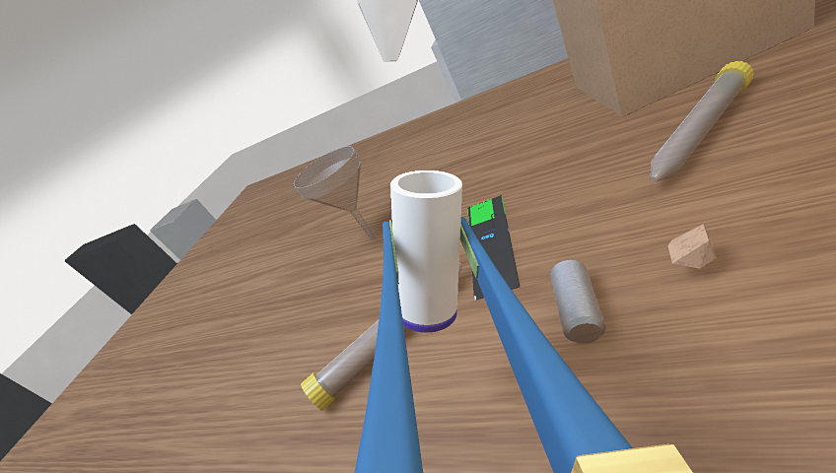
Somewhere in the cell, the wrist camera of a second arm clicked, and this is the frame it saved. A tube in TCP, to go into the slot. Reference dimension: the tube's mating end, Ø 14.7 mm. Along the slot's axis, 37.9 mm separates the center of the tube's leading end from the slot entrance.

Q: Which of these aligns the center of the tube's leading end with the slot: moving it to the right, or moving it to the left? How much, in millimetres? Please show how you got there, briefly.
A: Tip at (390, 61), slot at (426, 182)
Gap along the axis ≈ 37.9 mm
Pushed straight in, it lands at (396, 197)
Its miss has a component of 30.6 px to the left
Scale that way ≈ 3.21 px/mm
Offset = 30.6 / 3.21 = 9.5 mm
Answer: right, 9.5 mm

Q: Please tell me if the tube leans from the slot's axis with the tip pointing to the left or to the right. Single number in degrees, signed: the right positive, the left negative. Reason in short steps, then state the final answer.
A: Tip at (390, 61)
10 mm back along its center line: (388, 17)
If it were straight, that would be at (388, 17)
The difference has a component of 0.5 px to the left
At about 4.09 px/mm, that's 0.5 / 4.09 = 0.1 mm
Its tail end leans asin(0.1 / 10) = 1° that way, so its tip points to the right
Answer: 1

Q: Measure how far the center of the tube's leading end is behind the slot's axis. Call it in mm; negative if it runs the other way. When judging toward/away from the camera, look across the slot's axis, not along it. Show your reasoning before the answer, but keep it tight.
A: Tip at (390, 61), slot at (426, 182)
Gap along the axis ≈ 37.9 mm
Pushed straight in, it lands at (396, 197)
Its miss has a component of 14.6 px toward the viewer
Scale that way ≈ 1.24 px/mm
Offset = 14.6 / 1.24 = 11.8 mm
Answer: -11.8

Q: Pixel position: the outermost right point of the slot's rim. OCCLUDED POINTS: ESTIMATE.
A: (455, 181)

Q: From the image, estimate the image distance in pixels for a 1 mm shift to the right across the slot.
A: 3.1

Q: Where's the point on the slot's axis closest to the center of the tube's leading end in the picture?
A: (426, 55)
